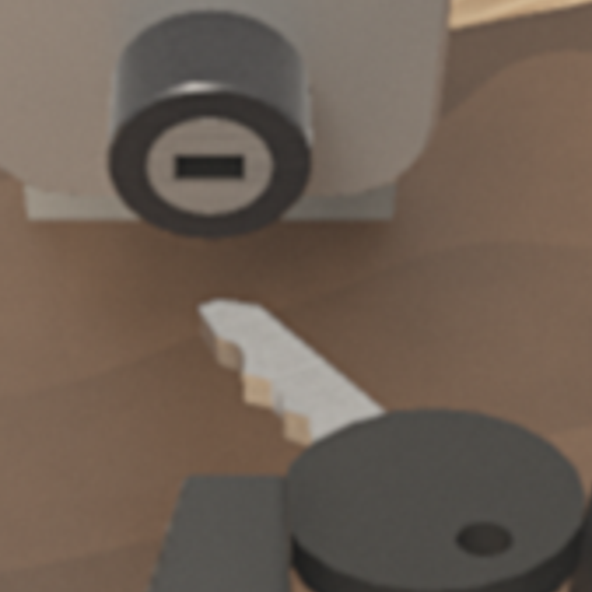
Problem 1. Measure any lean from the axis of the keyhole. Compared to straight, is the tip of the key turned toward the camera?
No
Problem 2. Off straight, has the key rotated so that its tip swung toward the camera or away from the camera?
Away from the camera
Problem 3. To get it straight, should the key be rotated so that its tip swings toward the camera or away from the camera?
Toward the camera
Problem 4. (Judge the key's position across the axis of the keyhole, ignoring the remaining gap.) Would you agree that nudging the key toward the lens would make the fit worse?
Yes
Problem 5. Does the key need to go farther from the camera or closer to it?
Farther from the camera, by 6.7 mm.
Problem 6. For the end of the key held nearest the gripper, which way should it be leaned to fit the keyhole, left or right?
left
